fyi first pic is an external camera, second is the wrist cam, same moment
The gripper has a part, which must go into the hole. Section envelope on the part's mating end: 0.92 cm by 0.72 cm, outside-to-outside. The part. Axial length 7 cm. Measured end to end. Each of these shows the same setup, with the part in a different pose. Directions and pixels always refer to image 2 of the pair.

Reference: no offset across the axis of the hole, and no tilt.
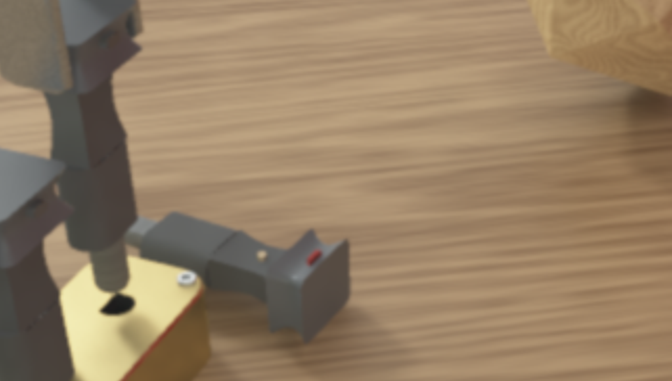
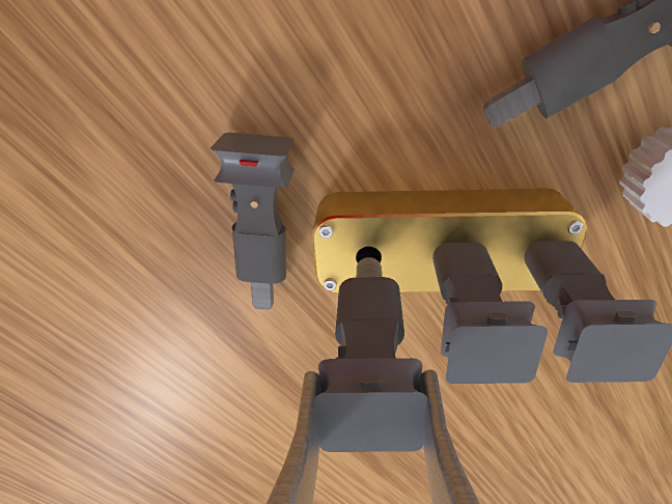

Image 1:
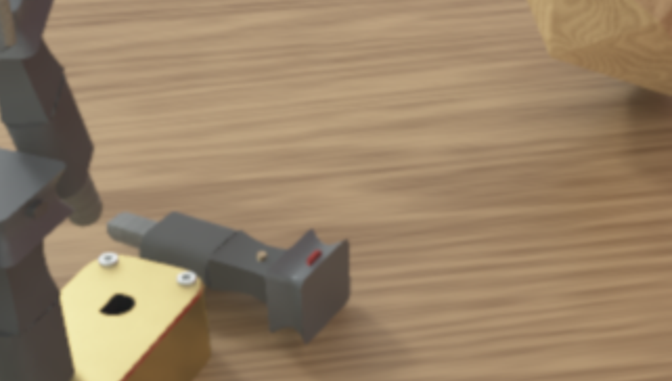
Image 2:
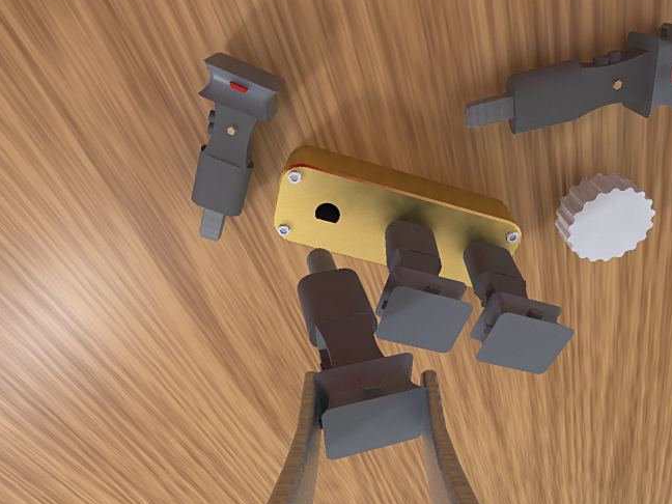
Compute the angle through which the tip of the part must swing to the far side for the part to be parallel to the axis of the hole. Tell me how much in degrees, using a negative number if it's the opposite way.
1
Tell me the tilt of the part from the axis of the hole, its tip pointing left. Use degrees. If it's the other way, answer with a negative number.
17
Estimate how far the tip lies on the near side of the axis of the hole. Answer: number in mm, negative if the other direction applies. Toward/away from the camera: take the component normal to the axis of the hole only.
-4
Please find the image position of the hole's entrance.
(327, 214)

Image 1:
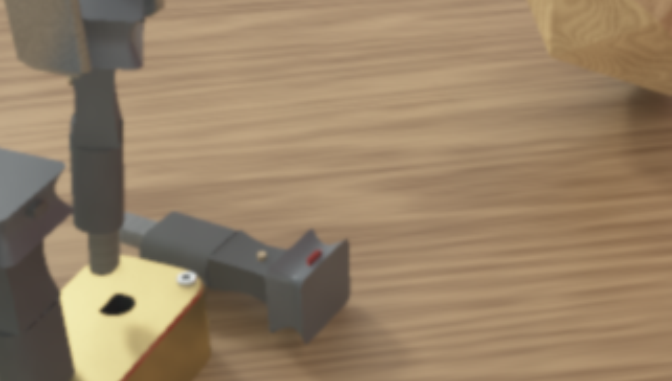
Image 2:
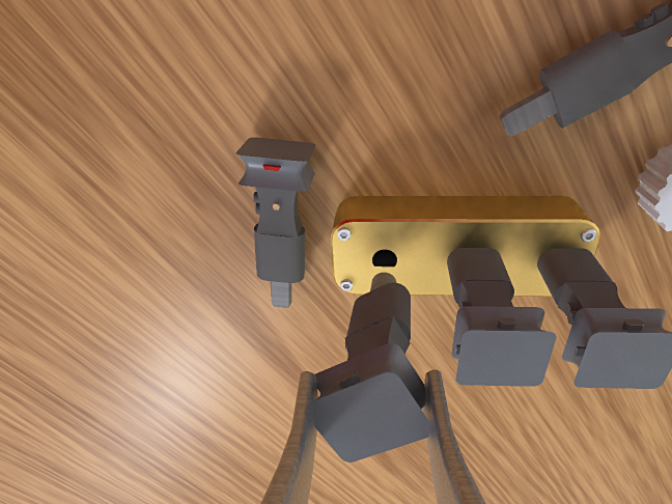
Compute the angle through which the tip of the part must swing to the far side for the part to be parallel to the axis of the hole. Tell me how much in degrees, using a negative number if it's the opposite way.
-6
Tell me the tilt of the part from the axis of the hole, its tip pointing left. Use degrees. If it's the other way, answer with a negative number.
-3
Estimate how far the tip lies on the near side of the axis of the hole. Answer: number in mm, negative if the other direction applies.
-3
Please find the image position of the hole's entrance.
(384, 260)

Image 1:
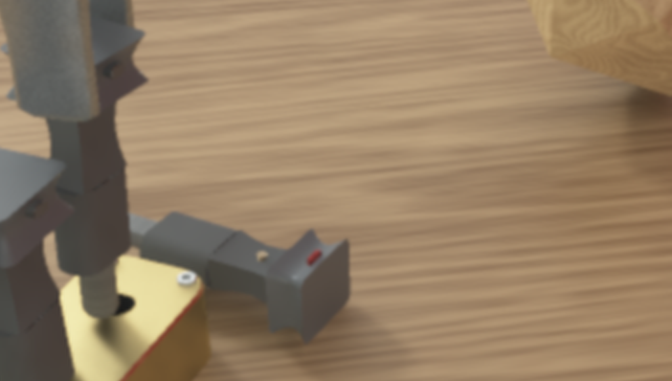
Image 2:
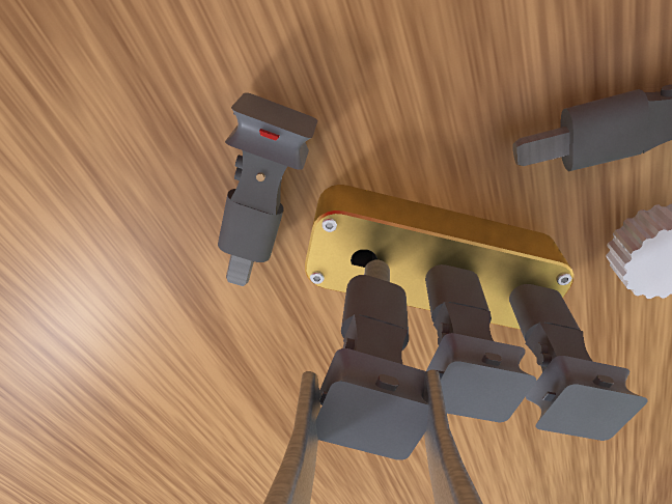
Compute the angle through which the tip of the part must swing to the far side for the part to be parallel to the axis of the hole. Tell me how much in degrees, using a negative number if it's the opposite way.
-3
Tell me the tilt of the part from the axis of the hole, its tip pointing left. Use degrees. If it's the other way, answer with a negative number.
-2
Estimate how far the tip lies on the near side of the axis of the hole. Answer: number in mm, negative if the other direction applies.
-2
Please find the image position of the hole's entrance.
(364, 260)

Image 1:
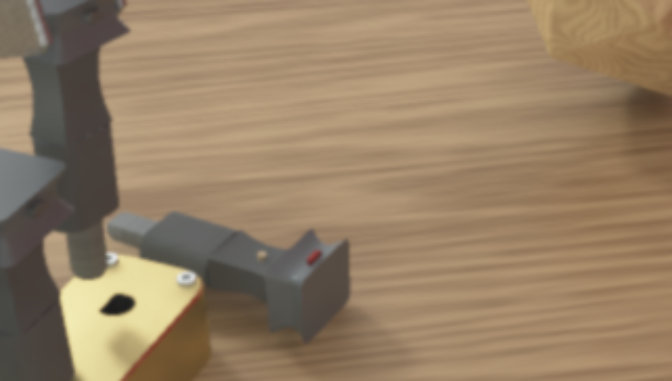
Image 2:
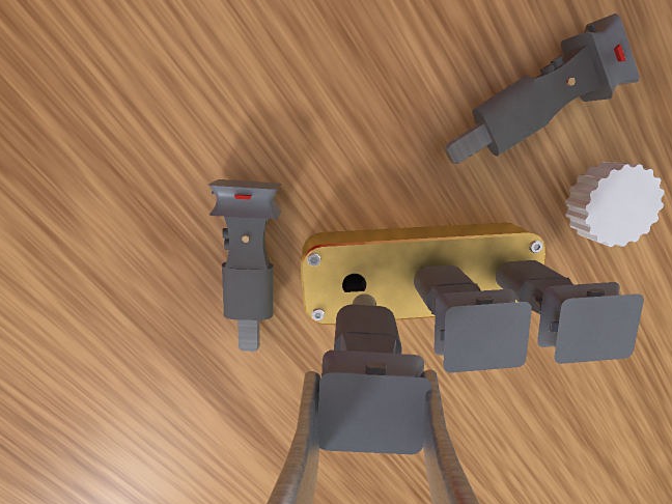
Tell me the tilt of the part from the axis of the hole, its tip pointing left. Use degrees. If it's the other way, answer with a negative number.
-4
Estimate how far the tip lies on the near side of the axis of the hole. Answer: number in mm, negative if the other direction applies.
-5
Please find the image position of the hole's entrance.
(354, 285)
